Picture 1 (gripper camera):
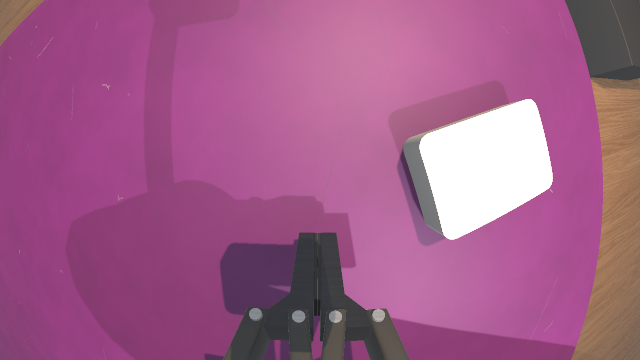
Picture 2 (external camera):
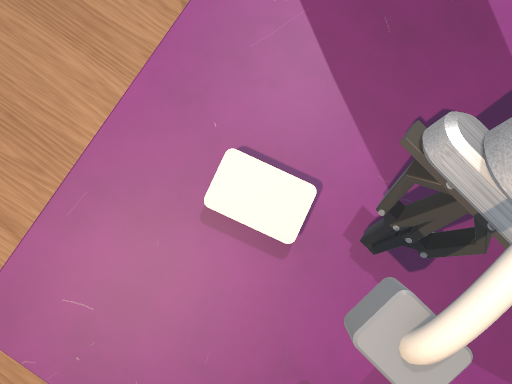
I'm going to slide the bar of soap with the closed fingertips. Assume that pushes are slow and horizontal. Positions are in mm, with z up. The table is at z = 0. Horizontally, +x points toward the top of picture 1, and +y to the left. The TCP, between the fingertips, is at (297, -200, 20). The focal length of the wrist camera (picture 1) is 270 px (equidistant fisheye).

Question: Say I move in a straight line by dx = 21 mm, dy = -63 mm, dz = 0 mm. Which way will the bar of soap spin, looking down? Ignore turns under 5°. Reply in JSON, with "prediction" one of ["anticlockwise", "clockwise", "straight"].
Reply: {"prediction": "straight"}
